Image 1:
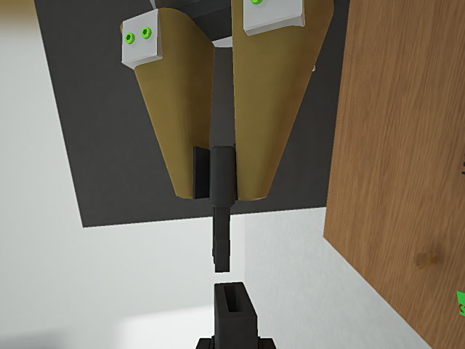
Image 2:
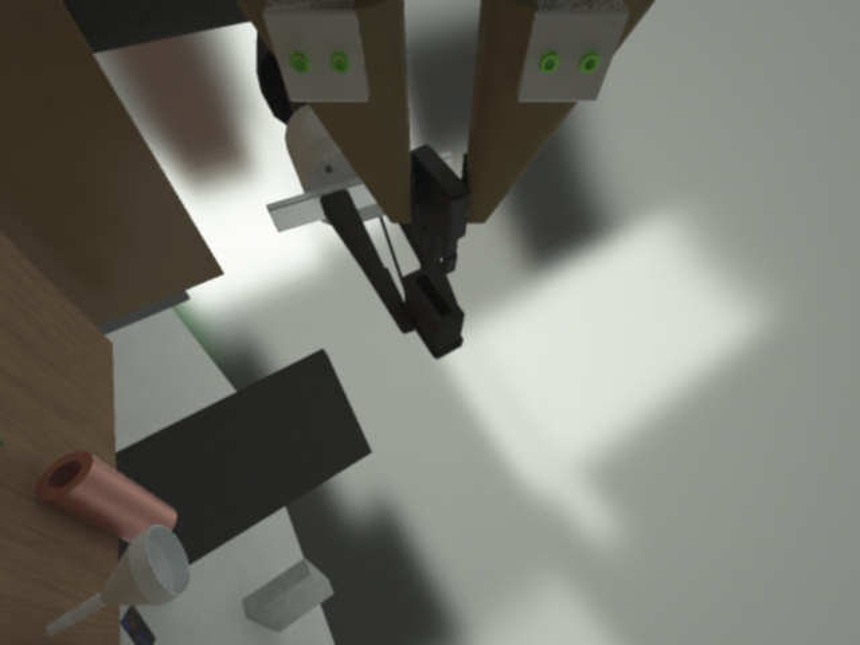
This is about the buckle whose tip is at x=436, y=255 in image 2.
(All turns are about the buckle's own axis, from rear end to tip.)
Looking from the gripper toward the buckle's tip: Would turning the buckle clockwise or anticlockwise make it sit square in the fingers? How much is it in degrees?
clockwise, 31 degrees
